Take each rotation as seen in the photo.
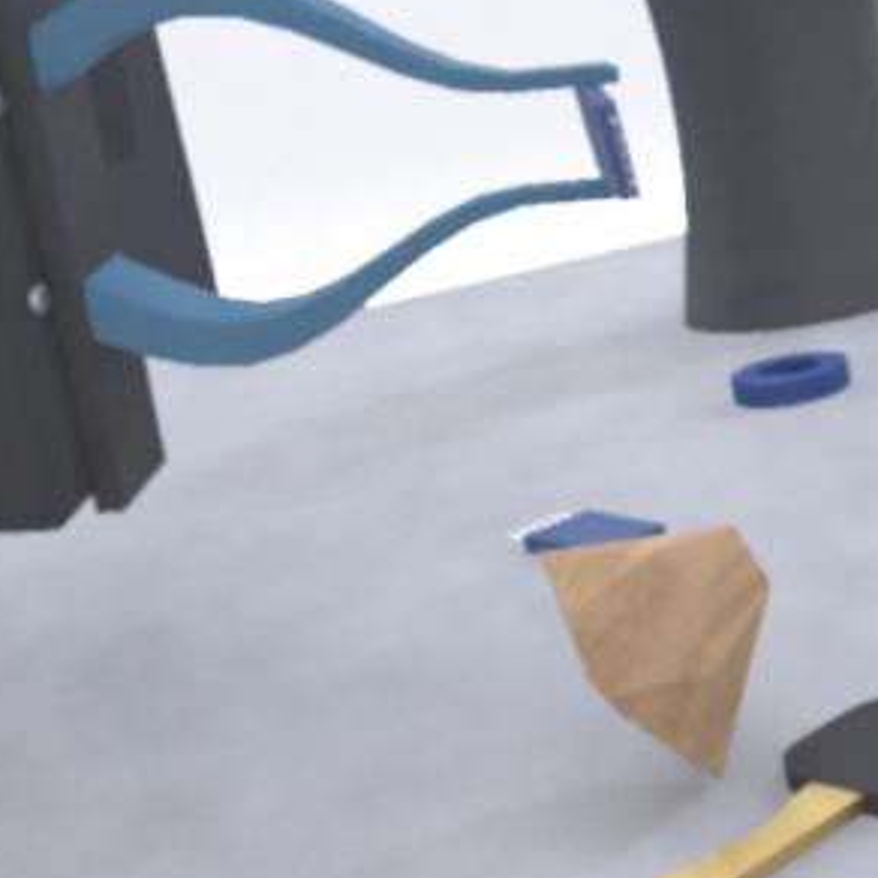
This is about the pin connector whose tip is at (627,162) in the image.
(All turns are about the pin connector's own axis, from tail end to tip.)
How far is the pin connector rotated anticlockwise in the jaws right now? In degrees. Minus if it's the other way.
10
